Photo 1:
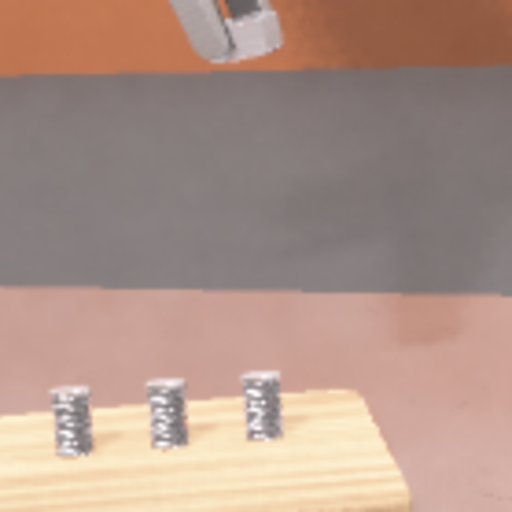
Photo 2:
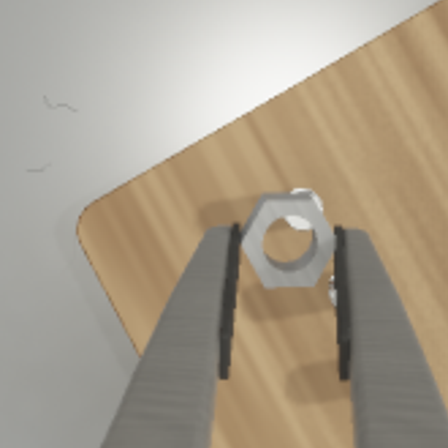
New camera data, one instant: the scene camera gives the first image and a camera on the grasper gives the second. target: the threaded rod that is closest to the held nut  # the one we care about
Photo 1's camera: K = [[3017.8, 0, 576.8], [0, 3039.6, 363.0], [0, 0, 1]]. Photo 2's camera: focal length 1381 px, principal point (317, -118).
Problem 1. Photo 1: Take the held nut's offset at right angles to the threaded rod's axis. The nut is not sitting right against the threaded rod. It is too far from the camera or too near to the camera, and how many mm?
Too far from the camera, by 2.2 mm.
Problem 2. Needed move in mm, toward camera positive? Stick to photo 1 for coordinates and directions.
2.2 mm
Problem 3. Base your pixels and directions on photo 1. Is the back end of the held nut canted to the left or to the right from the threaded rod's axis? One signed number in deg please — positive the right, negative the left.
-9
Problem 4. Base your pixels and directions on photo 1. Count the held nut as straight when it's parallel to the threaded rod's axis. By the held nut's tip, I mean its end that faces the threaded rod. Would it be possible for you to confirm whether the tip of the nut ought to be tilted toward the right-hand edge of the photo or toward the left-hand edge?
It ought to be tilted toward the left-hand edge.
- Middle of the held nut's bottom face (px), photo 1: (246, 54)
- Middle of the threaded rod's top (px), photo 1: (260, 374)
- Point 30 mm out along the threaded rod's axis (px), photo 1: (246, 172)
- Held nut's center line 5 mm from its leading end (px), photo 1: (239, 21)
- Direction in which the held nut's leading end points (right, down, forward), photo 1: [0.20, 0.95, 0.24]
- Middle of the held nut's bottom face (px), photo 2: (285, 234)
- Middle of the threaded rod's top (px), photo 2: (303, 210)
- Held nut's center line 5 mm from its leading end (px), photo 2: (289, 243)
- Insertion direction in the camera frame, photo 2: [-0.02, 0.17, 0.98]
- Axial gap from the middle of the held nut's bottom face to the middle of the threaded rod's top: 46.8 mm
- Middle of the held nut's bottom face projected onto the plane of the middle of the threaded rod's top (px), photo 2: (286, 210)
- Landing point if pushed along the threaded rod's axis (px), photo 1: (268, 370)
